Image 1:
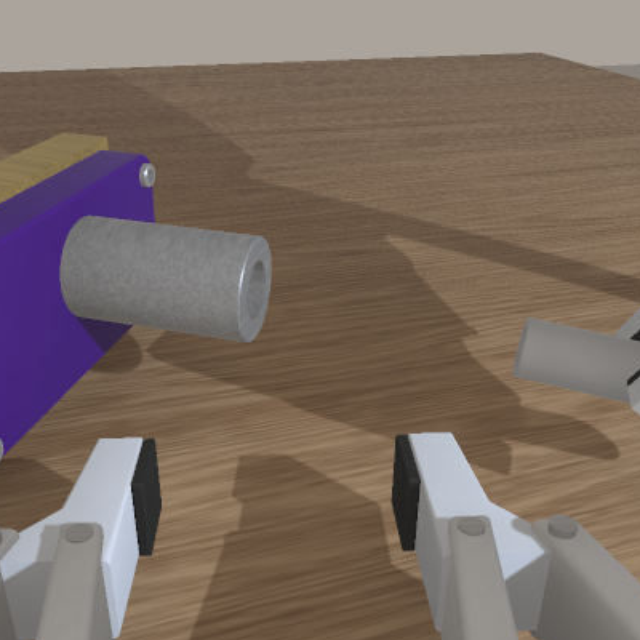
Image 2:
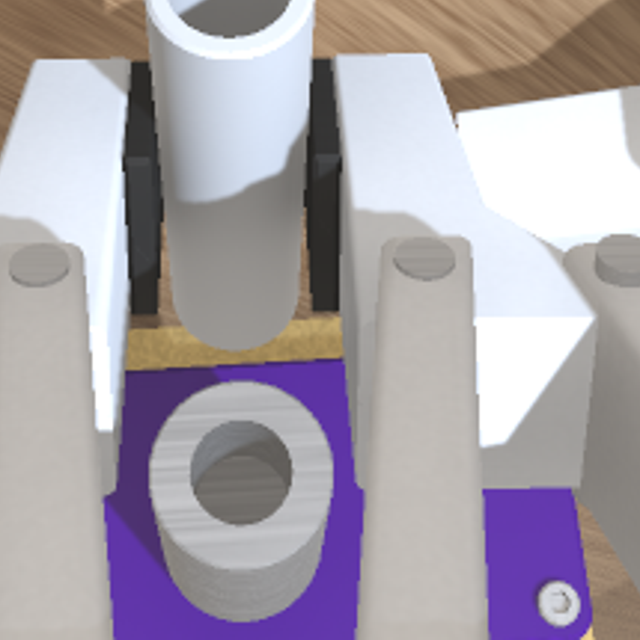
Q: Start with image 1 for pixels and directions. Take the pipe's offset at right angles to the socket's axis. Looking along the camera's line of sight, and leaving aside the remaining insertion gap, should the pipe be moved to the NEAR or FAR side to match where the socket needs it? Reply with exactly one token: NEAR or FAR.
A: NEAR

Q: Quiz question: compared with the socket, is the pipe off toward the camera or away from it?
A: Away from it

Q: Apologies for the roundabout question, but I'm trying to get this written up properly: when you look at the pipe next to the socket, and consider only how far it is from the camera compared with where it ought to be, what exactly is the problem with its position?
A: It's too far from the camera

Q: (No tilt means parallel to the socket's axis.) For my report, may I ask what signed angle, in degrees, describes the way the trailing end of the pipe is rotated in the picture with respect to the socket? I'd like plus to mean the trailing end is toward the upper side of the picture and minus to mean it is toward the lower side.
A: -5°

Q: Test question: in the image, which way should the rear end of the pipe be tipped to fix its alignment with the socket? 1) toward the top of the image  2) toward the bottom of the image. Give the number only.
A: 1

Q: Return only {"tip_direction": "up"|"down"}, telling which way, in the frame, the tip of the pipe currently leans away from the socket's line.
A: {"tip_direction": "up"}

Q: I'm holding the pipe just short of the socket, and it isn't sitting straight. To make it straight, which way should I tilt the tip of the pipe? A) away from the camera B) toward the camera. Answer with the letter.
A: A

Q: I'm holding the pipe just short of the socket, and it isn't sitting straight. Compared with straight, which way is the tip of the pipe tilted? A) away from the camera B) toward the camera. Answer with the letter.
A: B

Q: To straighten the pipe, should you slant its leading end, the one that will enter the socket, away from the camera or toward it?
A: away

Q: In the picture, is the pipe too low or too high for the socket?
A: It's too low in the picture.

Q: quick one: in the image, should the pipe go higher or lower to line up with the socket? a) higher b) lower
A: a

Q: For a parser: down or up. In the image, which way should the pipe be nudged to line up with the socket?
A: up
